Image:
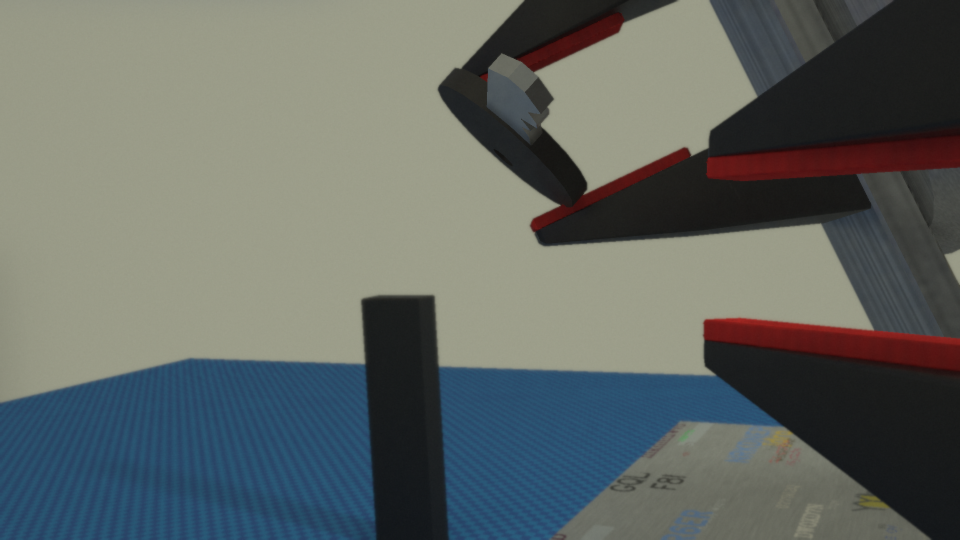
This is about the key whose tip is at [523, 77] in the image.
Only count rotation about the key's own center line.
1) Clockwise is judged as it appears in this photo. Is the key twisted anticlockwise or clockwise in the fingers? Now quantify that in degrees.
anticlockwise, 23°
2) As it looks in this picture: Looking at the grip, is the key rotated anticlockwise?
yes
